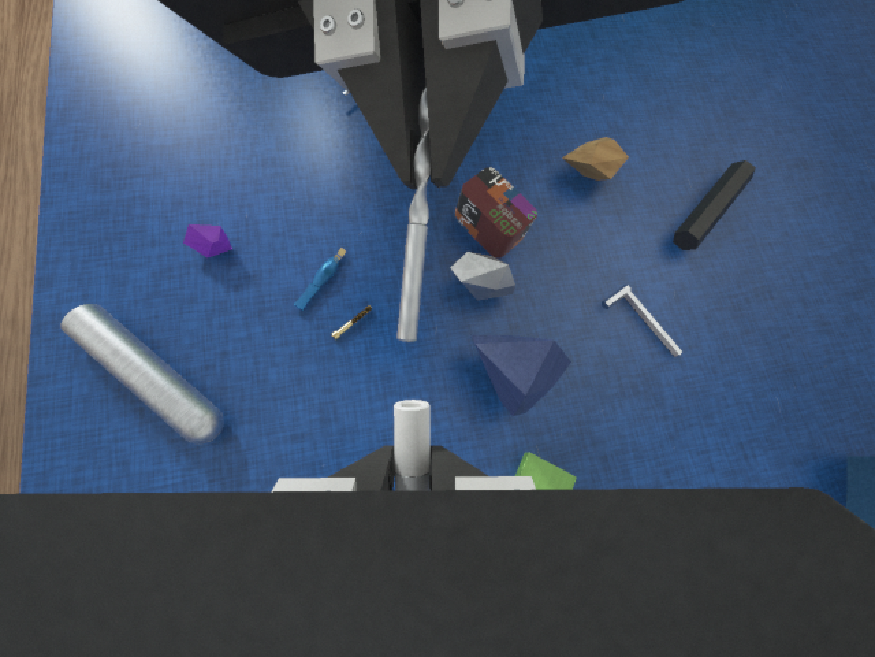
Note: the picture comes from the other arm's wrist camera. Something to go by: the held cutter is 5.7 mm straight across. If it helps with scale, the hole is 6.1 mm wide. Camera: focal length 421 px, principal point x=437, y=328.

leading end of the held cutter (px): x=406, y=340
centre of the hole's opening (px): x=411, y=404
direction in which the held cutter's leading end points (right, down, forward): [-0.10, 0.99, 0.07]
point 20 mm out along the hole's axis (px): x=411, y=335
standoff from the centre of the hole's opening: 18.3 mm
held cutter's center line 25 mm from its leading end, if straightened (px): x=405, y=252
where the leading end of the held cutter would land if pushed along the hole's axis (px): x=407, y=403
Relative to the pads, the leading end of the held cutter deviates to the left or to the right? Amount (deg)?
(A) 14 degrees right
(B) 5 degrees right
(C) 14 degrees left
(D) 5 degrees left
D
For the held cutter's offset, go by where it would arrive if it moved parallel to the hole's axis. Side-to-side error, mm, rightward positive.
-1.3 mm
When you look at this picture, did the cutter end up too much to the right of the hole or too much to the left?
left
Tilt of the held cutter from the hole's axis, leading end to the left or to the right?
left
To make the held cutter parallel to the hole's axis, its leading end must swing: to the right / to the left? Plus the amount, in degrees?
right, 6 degrees
